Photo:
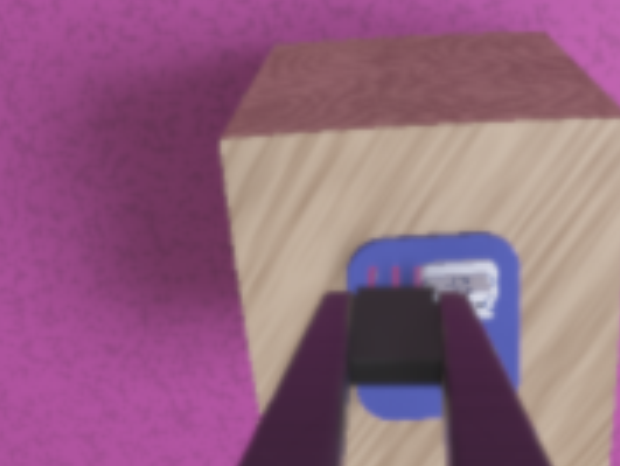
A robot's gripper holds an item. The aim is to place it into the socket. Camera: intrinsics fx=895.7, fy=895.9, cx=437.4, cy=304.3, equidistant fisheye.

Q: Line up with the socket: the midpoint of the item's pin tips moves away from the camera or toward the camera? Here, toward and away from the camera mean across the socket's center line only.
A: away
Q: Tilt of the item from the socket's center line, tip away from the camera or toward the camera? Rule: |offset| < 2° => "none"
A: toward
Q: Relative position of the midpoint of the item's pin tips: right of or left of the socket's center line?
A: left
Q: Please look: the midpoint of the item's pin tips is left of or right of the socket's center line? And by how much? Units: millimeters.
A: left, 11 mm
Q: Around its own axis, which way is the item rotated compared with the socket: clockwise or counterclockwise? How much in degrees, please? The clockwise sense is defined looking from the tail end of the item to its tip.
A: clockwise, 3.6°
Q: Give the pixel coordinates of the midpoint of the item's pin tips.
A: (395, 268)
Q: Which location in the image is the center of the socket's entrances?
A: (461, 306)
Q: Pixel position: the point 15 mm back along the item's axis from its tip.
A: (395, 322)
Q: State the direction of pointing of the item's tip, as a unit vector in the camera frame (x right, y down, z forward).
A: [-0.04, -0.53, 0.85]
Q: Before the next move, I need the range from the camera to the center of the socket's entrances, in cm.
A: 17.9 cm
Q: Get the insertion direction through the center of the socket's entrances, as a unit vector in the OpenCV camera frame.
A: [-0.06, -0.46, 0.89]
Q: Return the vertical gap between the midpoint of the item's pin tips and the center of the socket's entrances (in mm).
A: 34 mm
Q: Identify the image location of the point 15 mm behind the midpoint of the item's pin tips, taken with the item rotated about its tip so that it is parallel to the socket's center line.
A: (397, 315)
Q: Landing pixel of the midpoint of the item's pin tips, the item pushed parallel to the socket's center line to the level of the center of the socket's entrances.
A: (392, 190)
